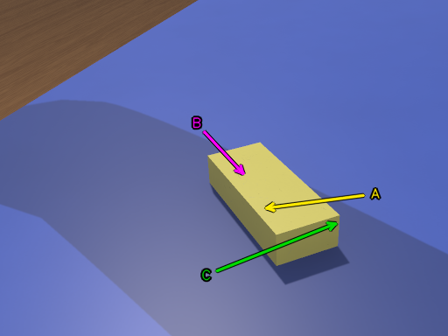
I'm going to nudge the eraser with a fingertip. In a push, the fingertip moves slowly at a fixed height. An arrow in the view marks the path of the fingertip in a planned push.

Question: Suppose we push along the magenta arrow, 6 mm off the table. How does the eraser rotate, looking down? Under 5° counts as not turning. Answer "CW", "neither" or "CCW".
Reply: neither
